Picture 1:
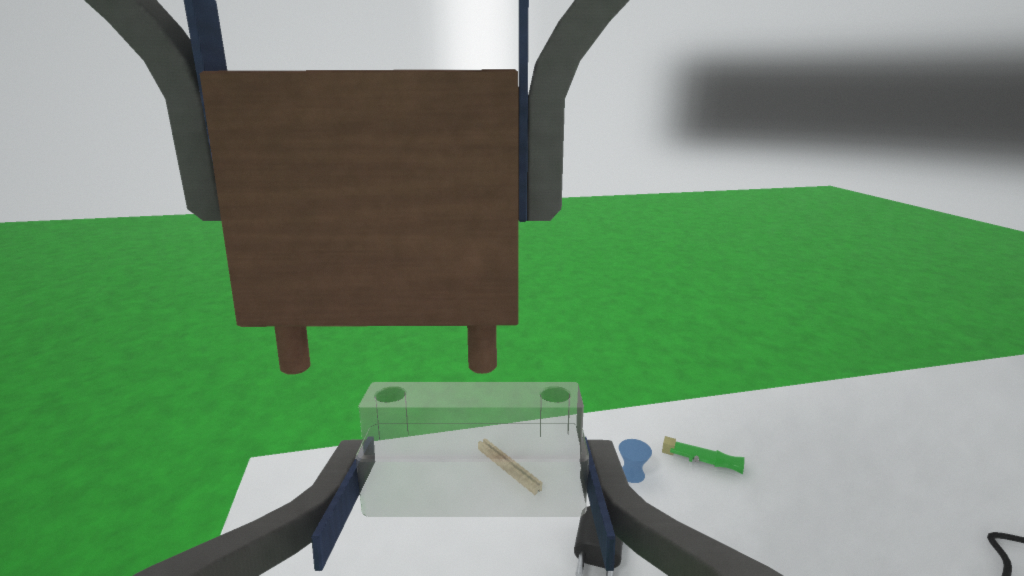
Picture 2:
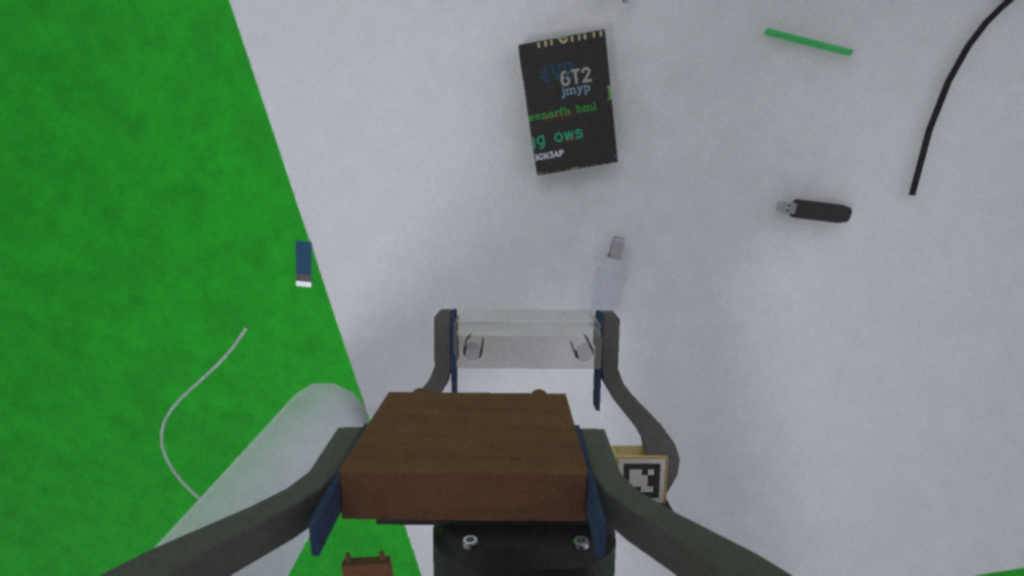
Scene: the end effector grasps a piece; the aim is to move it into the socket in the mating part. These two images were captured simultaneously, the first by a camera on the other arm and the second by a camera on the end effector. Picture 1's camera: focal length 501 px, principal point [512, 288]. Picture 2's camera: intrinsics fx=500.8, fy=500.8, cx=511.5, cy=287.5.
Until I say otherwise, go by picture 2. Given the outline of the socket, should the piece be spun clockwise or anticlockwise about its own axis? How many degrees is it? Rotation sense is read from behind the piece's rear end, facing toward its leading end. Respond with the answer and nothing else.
0 degrees
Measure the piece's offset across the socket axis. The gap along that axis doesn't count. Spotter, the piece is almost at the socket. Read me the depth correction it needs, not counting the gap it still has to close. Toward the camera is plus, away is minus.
+9.3 mm
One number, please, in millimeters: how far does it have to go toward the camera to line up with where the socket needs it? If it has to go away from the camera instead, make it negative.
+9.3 mm
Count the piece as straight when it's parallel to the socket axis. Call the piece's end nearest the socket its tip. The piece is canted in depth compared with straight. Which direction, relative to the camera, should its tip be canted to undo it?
Toward the camera
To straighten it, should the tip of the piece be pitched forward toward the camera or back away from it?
The tip should be pitched forward toward the camera.
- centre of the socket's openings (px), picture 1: [472, 394]
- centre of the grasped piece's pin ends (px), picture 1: [389, 369]
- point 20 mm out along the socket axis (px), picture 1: [470, 297]
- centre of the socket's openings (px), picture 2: [528, 352]
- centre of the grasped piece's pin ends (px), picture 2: [479, 396]
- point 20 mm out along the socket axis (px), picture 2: [531, 380]
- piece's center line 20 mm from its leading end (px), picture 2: [474, 428]
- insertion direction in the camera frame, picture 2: [-0.01, -0.22, 0.97]
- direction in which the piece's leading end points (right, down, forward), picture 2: [0.00, -0.17, 0.99]
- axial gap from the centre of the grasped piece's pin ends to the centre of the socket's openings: 9.9 mm
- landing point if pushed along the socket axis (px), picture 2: [481, 381]
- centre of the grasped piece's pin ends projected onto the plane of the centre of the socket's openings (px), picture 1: [393, 419]
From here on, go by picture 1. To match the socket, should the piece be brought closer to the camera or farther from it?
Farther
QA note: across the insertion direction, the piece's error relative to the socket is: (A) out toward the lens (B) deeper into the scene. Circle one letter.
A
